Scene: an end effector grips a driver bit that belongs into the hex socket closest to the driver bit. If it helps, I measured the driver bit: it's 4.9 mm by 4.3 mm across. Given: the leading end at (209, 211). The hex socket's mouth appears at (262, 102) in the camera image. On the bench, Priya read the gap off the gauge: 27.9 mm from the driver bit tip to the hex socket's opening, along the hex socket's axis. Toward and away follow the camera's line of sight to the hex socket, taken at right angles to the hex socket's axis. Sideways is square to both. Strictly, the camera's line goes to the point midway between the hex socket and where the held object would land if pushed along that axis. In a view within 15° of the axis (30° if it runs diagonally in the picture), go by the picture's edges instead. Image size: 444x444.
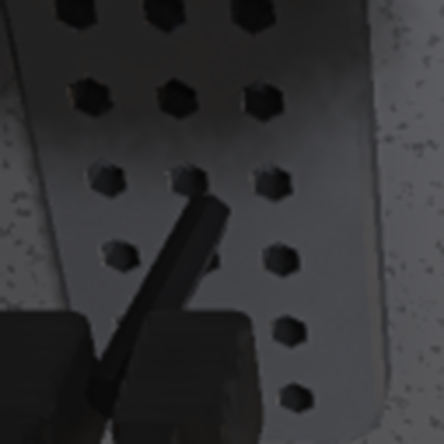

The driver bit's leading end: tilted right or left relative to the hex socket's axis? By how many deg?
3° right
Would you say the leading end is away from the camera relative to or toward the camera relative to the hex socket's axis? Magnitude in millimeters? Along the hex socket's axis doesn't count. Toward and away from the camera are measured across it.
2 mm toward
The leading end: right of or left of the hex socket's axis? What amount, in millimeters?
1 mm left
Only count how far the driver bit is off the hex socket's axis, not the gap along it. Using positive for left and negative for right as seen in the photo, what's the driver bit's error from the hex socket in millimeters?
+1 mm
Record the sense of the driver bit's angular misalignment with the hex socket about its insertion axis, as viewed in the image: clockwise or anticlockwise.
clockwise
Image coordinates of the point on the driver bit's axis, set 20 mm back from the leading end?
(149, 323)
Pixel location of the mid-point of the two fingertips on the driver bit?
(127, 367)
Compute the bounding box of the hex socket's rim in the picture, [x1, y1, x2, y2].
[242, 82, 282, 121]
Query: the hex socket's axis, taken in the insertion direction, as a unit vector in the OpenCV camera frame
[0.05, -0.59, 0.80]
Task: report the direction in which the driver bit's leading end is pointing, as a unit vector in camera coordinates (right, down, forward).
[0.10, -0.59, 0.80]
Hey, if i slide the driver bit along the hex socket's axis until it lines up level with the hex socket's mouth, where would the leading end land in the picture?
(260, 88)
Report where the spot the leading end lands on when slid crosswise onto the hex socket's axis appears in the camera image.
(212, 226)
